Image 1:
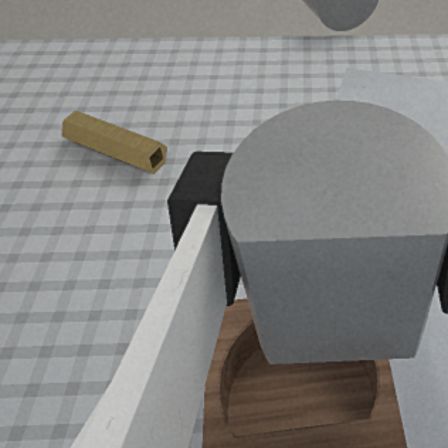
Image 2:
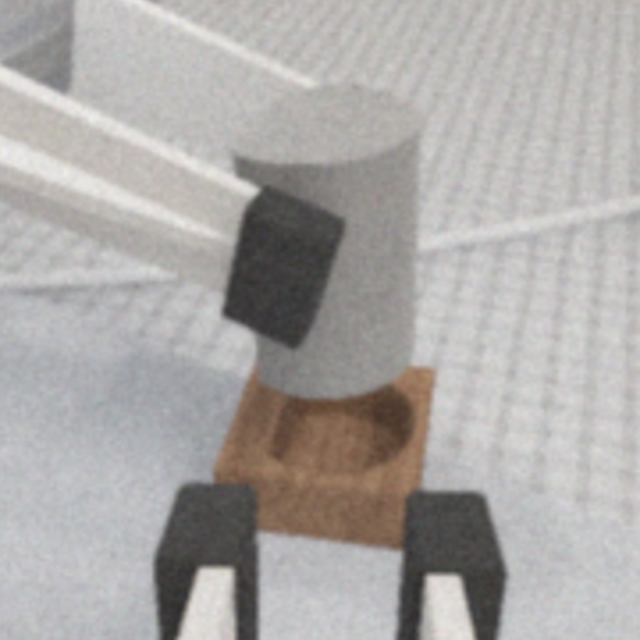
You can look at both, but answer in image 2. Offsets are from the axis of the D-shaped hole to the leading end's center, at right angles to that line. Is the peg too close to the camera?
Yes.

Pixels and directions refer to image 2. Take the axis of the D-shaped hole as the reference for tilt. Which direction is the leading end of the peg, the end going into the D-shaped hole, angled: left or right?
right

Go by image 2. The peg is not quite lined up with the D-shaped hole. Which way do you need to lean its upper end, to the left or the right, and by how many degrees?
To the right, 4°

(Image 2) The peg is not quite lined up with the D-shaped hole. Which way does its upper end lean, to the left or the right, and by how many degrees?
To the left, 4°

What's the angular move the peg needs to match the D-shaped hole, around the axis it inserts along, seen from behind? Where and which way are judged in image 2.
5 degrees counterclockwise

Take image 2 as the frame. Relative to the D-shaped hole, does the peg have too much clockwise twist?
Yes.

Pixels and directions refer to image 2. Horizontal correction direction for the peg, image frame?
right

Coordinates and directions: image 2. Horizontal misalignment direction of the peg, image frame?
left

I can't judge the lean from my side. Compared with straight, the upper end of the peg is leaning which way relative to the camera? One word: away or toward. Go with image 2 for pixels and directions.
away
